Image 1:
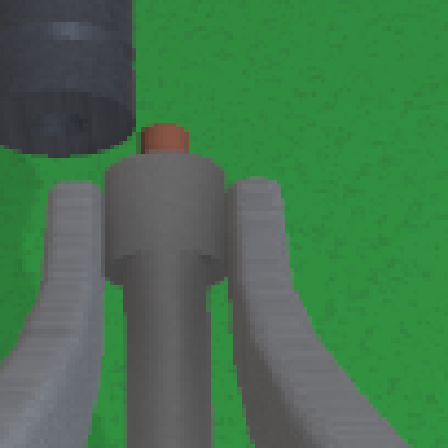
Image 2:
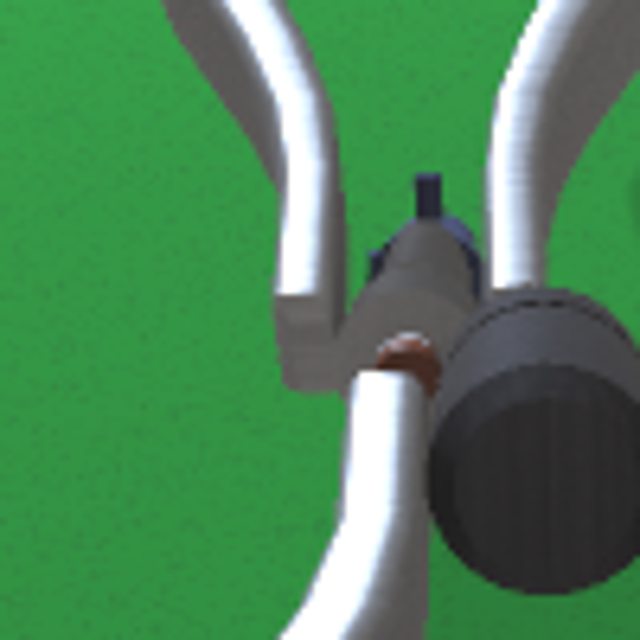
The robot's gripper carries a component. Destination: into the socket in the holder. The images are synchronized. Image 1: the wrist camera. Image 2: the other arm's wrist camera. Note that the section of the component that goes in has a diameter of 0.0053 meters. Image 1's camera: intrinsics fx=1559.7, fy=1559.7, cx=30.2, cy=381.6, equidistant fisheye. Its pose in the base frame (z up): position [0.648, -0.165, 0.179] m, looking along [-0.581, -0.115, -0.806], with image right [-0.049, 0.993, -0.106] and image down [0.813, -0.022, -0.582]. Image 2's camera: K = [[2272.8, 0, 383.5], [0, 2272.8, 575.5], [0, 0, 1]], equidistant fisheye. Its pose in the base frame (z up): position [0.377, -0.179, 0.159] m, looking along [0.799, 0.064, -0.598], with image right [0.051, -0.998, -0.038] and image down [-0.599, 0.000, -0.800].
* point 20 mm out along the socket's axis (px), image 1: (57, 302)
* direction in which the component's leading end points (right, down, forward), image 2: [-0.06, 0.30, -0.95]
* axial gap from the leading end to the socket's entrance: 2 mm
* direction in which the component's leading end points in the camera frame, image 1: [0.01, -0.96, 0.28]
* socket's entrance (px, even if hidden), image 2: (543, 387)
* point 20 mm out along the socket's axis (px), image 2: (542, 336)
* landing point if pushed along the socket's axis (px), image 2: (405, 383)
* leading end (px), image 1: (163, 133)
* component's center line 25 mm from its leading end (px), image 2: (420, 318)

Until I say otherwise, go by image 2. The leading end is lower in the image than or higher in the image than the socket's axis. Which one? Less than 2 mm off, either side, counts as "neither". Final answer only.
neither
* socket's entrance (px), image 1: (58, 125)
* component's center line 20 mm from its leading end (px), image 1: (166, 313)
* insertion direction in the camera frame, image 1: [0.01, -0.96, 0.28]
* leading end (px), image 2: (406, 378)
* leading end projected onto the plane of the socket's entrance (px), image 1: (162, 119)
